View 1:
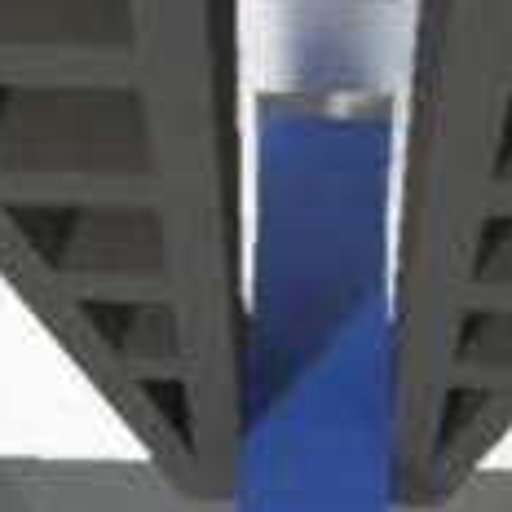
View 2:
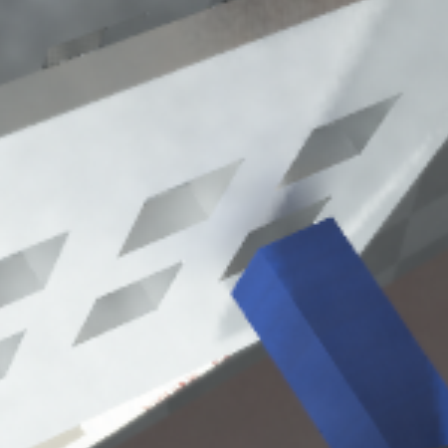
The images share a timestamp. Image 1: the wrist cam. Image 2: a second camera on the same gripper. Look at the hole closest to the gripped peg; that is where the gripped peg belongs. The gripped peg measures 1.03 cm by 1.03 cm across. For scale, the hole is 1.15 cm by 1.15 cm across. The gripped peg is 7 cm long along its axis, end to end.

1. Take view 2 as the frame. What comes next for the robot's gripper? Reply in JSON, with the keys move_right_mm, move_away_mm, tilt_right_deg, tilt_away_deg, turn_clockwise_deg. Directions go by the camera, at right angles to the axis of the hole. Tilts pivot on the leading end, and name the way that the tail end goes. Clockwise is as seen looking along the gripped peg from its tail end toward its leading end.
{"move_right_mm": 0.3, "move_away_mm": -0.4, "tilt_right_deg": 0, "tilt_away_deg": 0, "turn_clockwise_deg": 0}
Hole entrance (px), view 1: (323, 152)
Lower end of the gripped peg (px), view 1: (322, 170)
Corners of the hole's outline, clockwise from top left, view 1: (254, 91), (396, 94), (389, 211), (254, 208)
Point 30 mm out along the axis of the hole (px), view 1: (316, 392)
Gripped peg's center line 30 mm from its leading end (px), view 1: (314, 413)
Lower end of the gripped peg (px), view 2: (280, 255)
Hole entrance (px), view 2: (273, 239)
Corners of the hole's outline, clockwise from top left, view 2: (249, 231), (331, 195), (296, 247), (217, 282)
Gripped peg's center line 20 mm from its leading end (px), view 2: (377, 402)
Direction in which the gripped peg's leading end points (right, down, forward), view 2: [-0.51, -0.83, 0.23]
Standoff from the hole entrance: 1.8 mm
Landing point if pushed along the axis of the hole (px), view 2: (272, 242)
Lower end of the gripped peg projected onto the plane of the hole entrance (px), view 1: (322, 158)
